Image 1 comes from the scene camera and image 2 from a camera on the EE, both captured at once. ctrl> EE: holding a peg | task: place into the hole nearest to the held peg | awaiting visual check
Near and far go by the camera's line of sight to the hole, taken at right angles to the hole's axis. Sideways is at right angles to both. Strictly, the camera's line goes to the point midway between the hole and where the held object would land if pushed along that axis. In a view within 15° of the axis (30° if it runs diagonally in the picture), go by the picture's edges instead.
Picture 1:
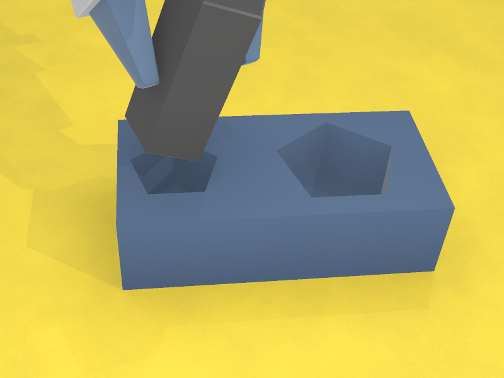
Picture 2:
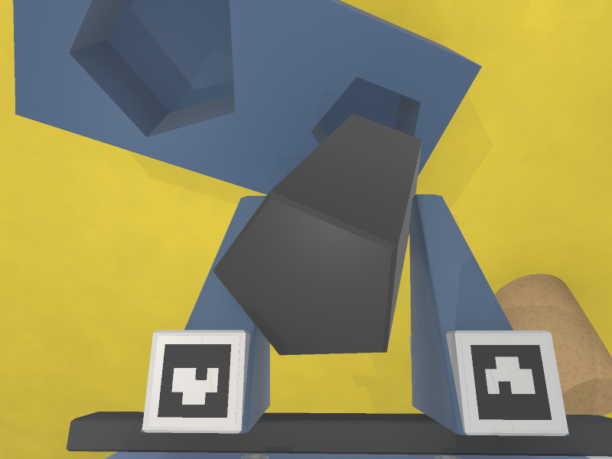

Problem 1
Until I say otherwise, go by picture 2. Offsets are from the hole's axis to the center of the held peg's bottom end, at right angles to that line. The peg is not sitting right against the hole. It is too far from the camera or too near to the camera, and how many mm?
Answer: Too far from the camera, by 7.0 mm.
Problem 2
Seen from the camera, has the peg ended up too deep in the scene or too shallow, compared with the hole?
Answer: Too deep
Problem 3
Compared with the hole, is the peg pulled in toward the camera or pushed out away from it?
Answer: Pushed out
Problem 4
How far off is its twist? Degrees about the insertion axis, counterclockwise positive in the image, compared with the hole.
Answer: +4
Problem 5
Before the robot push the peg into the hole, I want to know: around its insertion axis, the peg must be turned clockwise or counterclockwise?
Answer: Clockwise
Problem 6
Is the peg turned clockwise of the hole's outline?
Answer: No.
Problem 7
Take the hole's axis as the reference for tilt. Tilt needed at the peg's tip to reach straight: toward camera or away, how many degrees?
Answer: Toward, 13°
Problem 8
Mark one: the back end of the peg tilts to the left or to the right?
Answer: left
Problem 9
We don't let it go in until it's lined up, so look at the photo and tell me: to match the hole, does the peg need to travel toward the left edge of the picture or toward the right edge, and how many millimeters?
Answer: Toward the right edge, 3.5 mm
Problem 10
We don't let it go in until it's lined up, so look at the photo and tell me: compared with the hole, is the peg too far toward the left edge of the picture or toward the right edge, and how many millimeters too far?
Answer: Toward the left edge, 3.5 mm
